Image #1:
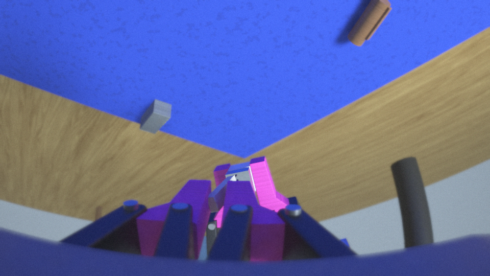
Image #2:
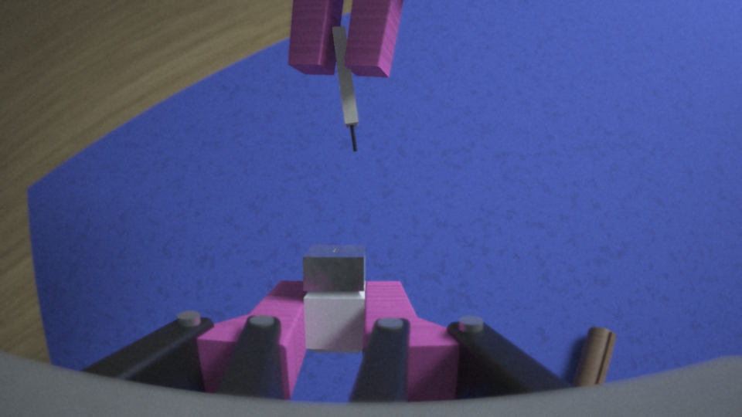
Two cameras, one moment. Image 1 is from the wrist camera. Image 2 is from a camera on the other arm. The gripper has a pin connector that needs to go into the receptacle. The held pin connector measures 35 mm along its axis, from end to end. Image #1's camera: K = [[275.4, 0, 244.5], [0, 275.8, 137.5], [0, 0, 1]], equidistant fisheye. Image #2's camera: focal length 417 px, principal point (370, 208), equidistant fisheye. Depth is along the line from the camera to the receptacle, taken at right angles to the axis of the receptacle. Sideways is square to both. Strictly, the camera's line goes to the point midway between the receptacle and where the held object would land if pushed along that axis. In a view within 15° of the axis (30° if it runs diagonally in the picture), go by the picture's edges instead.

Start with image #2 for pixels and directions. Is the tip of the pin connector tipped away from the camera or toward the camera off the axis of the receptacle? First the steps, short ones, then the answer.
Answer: If it were straight, the pin connector would be seen about 93° from end-on
It's seen about 95° from end-on
Its rear end leans 95 - 93 = 2° away from the camera, so its tip points toward the camera
Answer: toward
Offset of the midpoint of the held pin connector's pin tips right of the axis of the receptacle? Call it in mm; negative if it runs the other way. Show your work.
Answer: Tip at (355, 151), receptacle at (336, 250)
Gap along the axis ≈ 24.5 mm
Pushed straight in, it lands at (355, 242)
Its miss has a component of 19.4 px right
Scale that way ≈ 3.92 px/mm
Offset = 19.4 / 3.92 = 4.9 mm
Answer: 4.9
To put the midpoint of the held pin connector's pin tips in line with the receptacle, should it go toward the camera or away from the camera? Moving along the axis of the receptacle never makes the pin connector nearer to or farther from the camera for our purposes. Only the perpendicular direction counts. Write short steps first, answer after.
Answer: Image #2: tip at (355, 151), receptacle at (336, 250)
Image #1: tip at (236, 177), receptacle at (240, 186)
Let g be the gap along the axis, d the offset away from image #2's camera, and s the offset to the right in image #2
s ≈ 4.9 mm
In image #2 it looks 26.2 mm out along the axis: 0.98 g + 0.18 d = 26.2
In image #1 it looks -3.3 mm out along the axis: 0.34 g - 0.77 d - 0.54 s = -3.3
Solving: g = 24.6 mm, d = 11.7 mm
Answer: toward
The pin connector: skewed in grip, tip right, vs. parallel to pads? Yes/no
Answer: yes
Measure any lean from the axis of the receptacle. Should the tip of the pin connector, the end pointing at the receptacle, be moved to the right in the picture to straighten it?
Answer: No
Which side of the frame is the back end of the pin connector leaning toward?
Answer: Left
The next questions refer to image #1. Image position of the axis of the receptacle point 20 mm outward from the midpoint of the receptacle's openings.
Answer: (235, 198)
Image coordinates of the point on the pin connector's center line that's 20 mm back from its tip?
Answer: (224, 191)
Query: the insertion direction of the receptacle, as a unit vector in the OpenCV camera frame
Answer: [0.10, -0.15, 0.98]
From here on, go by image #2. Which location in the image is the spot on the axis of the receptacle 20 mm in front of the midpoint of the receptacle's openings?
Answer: (335, 167)
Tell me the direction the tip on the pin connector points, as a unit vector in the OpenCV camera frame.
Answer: [0.14, 0.99, 0.05]
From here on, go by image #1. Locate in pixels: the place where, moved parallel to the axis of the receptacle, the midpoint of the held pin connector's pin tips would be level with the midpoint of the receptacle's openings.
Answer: (242, 164)
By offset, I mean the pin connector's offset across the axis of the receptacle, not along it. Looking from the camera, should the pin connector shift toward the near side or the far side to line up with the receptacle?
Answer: Far side
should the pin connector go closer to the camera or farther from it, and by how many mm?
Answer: farther from the camera, 12.4 mm
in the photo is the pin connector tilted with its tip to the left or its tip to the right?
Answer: right
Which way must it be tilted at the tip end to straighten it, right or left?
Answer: left
